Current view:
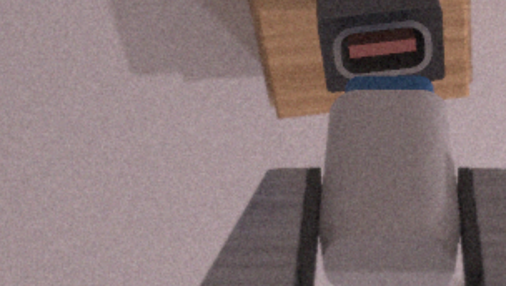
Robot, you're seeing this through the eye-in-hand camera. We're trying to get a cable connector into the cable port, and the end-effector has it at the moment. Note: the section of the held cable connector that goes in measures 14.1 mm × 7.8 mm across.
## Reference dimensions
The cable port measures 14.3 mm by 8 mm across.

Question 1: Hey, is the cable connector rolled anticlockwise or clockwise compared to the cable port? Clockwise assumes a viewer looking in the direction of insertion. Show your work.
Across its leading end, its midline runs from (345, 95) to (433, 95)
Matched to the cable port, that would run from (345, 98) to (433, 92)
So it's rolled about 5° clockwise
=> Clockwise
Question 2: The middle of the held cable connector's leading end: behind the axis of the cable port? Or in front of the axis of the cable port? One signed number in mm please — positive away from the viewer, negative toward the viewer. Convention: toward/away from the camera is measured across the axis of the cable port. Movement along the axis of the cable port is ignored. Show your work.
Leading end at (389, 95), cable port at (382, 50)
Gap along the axis ≈ 11.0 mm
Pushed straight in, it lands at (383, 59)
Its miss has a component of 9.0 px away from the viewer
Scale that way ≈ 5.1 px/mm
Offset = 9.0 / 5.1 = 1.8 mm
=> 1.8
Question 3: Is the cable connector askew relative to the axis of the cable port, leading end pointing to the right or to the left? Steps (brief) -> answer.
Leading end at (389, 95)
30 mm back along its center line: (389, 223)
If it were straight, that would be at (409, 219)
The difference has a component of 20.3 px to the left
At about 7.54 px/mm, that's 20.3 / 7.54 = 2.7 mm
Its back end leans asin(2.7 / 30) = 5° that way, so its leading end points to the right
=> Right
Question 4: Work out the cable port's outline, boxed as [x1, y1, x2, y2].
[340, 27, 425, 73]
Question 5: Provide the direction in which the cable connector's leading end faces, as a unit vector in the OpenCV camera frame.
[0.00, -0.64, 0.76]
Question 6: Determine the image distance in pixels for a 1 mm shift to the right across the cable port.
5.9
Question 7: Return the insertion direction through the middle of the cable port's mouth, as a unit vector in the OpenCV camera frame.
[-0.09, -0.63, 0.78]
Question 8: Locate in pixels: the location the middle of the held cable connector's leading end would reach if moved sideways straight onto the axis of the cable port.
(388, 85)
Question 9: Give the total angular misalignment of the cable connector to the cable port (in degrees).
5°
